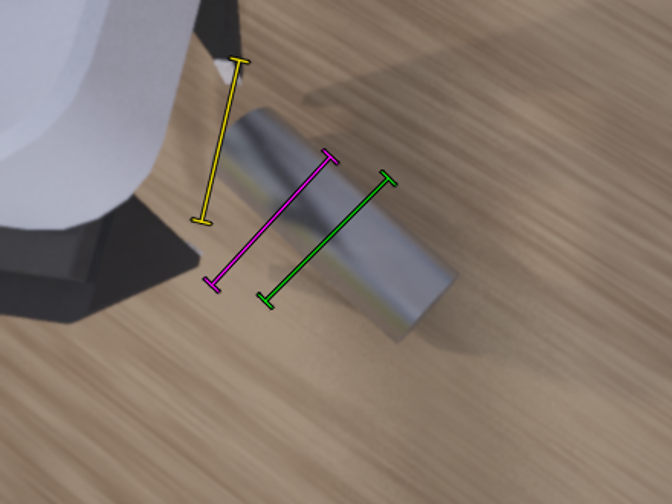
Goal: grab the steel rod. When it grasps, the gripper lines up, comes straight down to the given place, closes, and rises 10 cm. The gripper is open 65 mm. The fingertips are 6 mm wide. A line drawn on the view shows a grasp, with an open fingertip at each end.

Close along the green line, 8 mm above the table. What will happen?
It's held firmly, and lifts cleanly.
